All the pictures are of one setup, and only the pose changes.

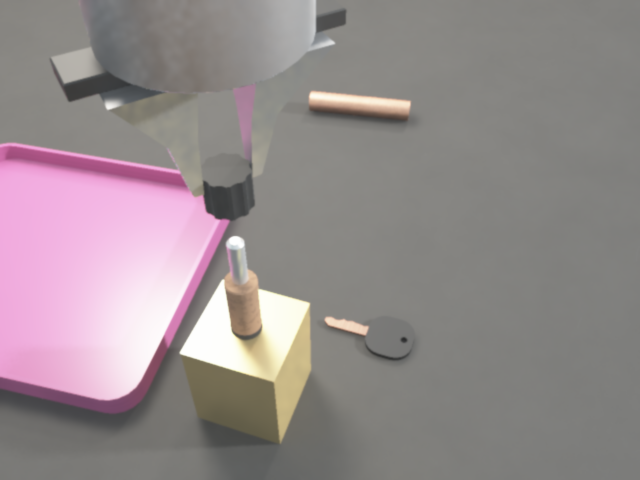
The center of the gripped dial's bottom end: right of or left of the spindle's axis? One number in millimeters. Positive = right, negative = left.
0.0
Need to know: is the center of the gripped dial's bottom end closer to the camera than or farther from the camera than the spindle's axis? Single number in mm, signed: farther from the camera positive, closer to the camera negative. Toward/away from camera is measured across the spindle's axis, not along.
0.0
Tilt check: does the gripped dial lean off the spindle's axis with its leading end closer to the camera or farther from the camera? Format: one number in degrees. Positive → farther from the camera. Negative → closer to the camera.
0
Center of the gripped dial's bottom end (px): (229, 203)
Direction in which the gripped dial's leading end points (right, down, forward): [0.00, 0.69, 0.73]

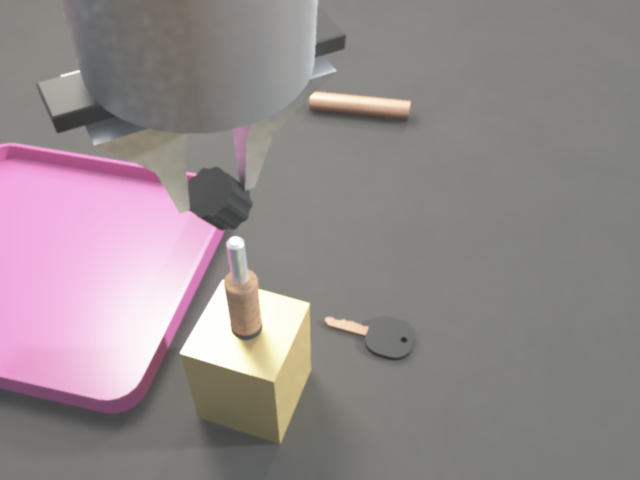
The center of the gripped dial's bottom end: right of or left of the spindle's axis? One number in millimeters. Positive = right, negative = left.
-0.3
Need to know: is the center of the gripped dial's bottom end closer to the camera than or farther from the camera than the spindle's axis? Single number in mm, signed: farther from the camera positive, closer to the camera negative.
-2.2
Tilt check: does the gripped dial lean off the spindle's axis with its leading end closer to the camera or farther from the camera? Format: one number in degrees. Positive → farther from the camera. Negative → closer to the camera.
23
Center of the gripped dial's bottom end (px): (229, 206)
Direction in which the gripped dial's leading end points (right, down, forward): [0.32, 0.27, 0.91]

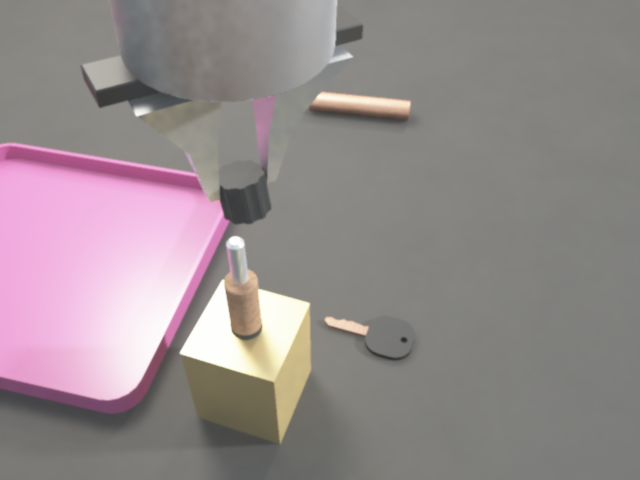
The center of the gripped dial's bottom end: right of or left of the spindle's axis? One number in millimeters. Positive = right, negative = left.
6.4
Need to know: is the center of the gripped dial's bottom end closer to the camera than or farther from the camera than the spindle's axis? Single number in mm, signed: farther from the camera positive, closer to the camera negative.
2.6
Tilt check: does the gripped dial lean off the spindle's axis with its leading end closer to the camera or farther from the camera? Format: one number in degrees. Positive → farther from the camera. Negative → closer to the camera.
-7
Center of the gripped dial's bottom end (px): (247, 209)
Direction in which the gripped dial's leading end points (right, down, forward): [0.11, 0.76, 0.64]
